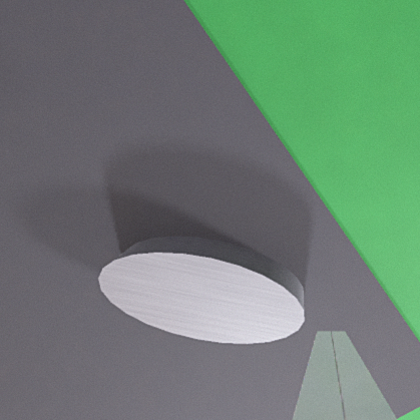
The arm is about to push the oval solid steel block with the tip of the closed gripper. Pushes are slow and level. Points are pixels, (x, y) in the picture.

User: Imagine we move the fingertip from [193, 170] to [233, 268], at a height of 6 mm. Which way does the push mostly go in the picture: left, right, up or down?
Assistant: down

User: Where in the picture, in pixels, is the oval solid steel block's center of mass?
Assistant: [209, 288]

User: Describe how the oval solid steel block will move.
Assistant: It slides, and turns clockwise by about 10° (seen from above).
